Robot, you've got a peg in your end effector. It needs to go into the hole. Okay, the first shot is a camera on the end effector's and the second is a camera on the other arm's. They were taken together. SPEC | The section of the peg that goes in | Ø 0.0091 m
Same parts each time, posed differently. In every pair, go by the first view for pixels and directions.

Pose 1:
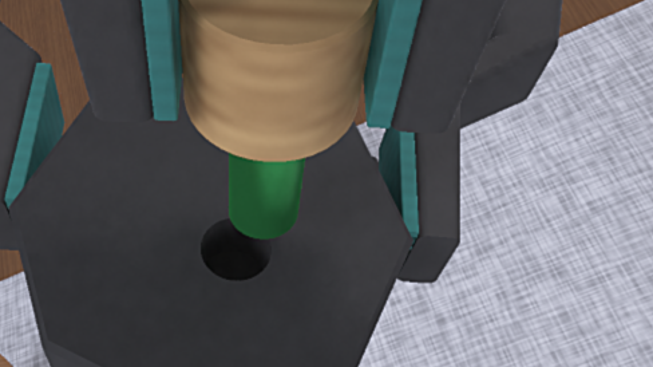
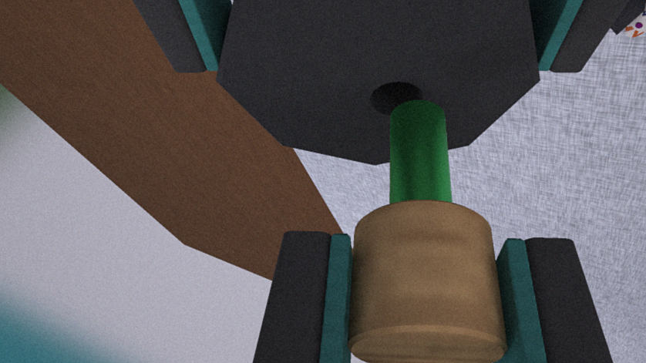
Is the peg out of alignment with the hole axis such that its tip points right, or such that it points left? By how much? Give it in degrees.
right, 3 degrees
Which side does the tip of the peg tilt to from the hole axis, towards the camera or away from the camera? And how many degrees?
towards, 4 degrees
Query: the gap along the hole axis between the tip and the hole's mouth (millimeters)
6.3 mm

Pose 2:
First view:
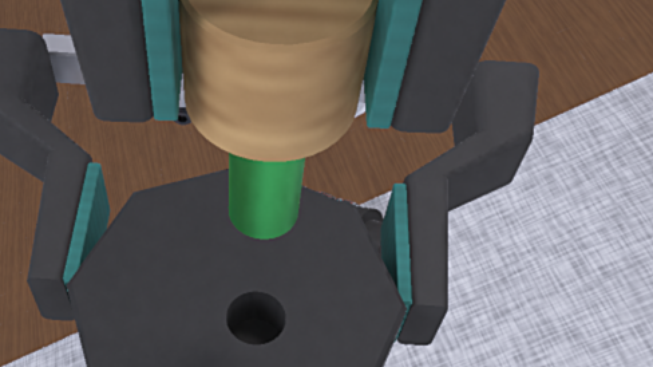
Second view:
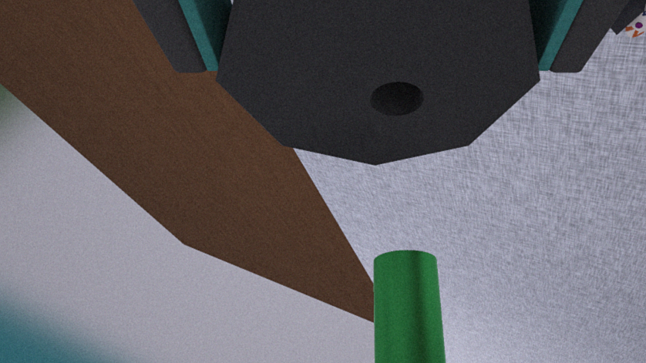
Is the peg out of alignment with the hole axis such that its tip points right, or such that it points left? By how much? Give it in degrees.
0 degrees
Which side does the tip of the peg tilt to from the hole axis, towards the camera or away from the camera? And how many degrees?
0 degrees
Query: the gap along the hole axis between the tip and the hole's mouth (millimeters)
29.9 mm

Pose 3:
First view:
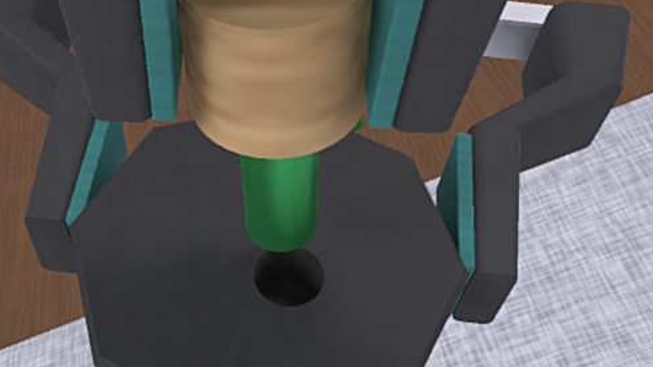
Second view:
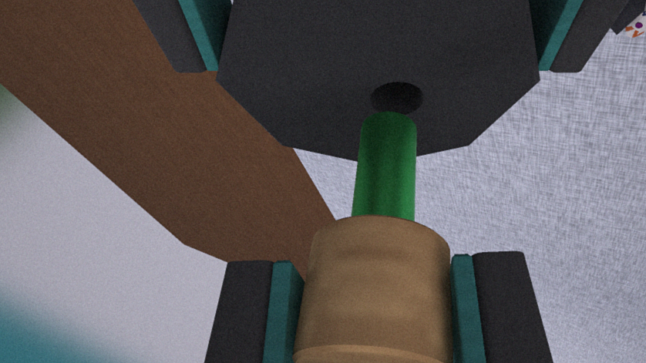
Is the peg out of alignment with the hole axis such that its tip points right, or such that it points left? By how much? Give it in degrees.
right, 5 degrees
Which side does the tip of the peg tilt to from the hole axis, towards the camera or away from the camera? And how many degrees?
towards, 5 degrees
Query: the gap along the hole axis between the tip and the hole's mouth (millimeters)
8.4 mm

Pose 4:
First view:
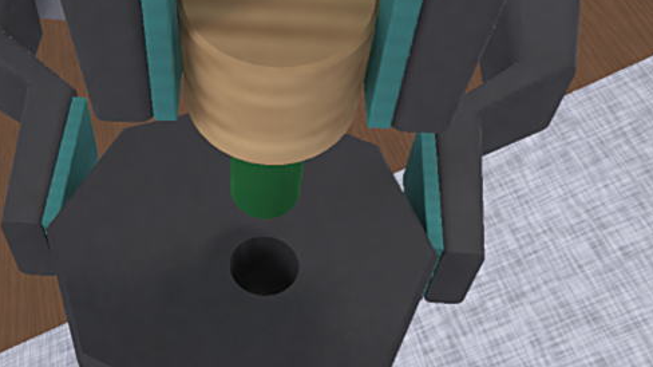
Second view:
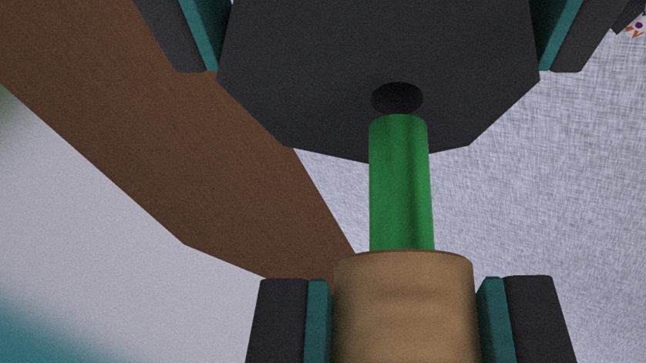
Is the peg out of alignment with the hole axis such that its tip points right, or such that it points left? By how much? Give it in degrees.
0 degrees
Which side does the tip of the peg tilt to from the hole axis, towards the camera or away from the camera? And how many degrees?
away, 8 degrees
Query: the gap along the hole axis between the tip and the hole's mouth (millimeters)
10.3 mm

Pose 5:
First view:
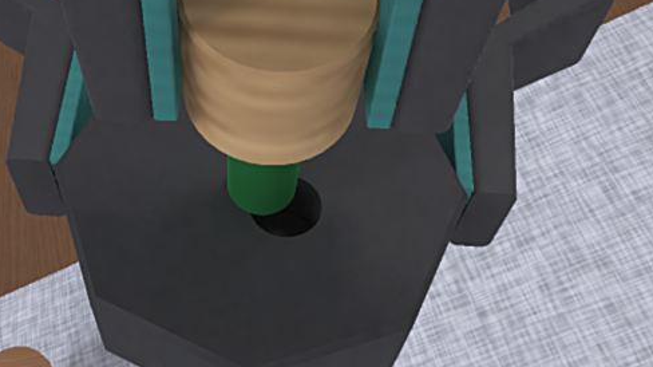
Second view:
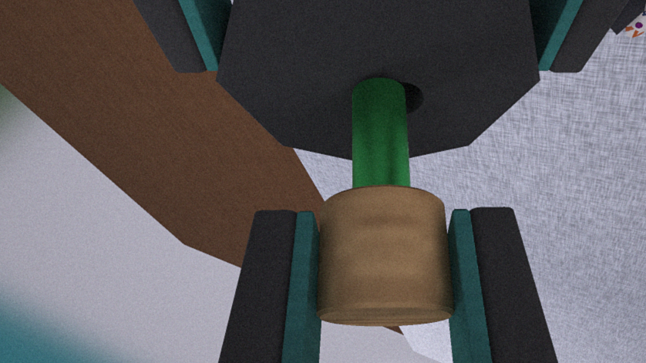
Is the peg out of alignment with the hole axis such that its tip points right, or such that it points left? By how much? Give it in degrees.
left, 1 degree
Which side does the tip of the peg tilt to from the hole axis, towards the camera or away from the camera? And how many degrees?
away, 5 degrees
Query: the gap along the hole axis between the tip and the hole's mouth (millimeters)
0.7 mm
